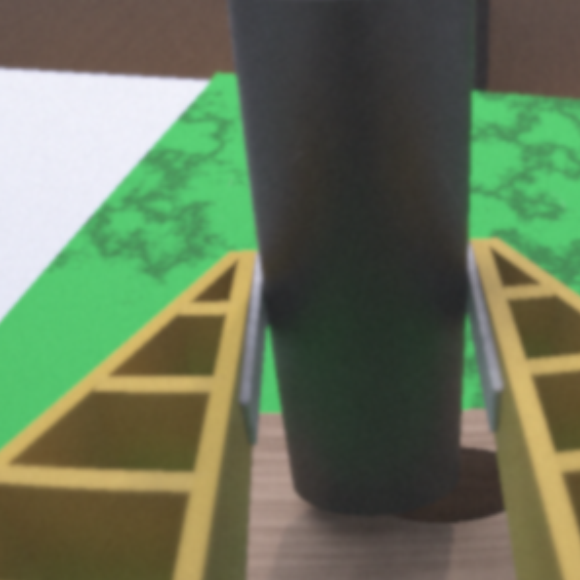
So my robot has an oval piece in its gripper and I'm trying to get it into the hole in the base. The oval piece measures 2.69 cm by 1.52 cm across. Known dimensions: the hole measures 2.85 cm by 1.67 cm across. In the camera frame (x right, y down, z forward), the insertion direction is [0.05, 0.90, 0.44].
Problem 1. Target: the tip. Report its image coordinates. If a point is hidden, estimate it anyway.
(375, 482)
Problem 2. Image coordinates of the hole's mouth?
(447, 483)
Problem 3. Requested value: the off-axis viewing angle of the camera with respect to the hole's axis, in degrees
37.5 degrees
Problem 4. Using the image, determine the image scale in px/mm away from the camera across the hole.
4.6
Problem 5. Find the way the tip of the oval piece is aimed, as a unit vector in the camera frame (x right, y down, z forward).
[0.05, 0.90, 0.44]
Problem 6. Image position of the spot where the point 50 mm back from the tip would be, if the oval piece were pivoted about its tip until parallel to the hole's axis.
(363, 238)
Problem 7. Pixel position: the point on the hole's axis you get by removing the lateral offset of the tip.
(448, 470)
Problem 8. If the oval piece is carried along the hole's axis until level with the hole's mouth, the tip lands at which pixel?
(376, 496)
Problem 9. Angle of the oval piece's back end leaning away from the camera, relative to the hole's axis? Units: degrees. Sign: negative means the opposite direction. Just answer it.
0.0
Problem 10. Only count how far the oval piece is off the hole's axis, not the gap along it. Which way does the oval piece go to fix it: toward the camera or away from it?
Away from the camera, 2.5 mm.
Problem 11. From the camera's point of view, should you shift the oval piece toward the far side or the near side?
The far side
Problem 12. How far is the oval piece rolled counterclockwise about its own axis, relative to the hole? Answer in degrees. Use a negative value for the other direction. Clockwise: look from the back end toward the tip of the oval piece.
2.7
